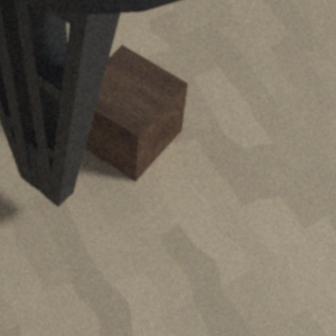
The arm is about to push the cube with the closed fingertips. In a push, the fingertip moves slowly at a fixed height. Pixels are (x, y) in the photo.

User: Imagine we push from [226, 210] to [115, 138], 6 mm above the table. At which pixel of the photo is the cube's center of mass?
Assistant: [128, 113]

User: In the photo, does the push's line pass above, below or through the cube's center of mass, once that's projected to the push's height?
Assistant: Below it

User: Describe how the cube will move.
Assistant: It slides, and turns clockwise by about 40° (seen from above).
